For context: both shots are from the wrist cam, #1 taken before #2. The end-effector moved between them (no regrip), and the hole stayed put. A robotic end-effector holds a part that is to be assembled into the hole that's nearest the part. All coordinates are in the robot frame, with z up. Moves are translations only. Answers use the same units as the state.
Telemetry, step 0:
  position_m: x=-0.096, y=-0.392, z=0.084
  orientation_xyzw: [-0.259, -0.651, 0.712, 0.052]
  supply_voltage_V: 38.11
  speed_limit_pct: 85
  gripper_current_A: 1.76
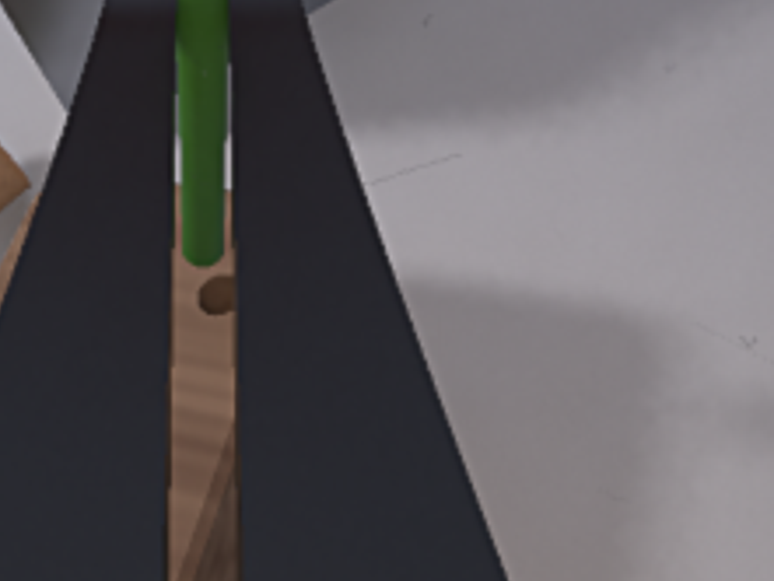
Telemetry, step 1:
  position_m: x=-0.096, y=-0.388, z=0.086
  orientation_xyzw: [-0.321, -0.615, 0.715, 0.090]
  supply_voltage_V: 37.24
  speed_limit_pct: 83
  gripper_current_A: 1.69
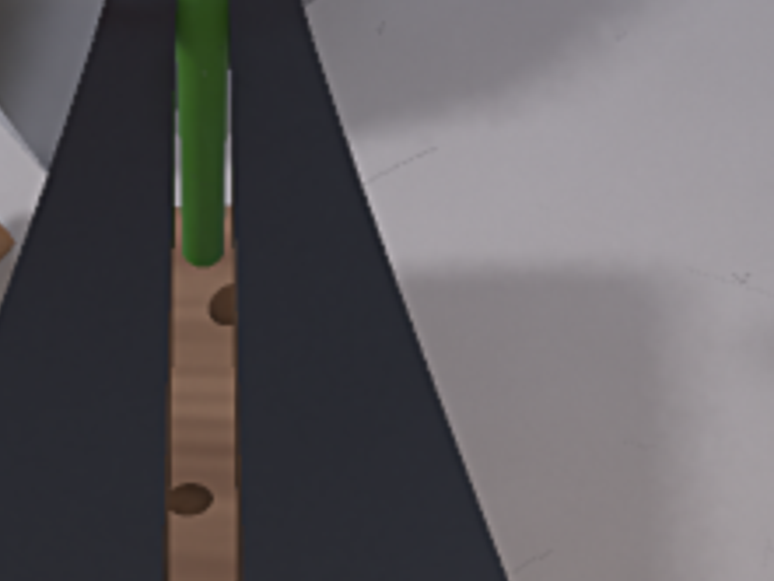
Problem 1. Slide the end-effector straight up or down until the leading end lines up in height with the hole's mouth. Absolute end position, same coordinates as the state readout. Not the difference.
x=-0.096, y=-0.388, z=0.074
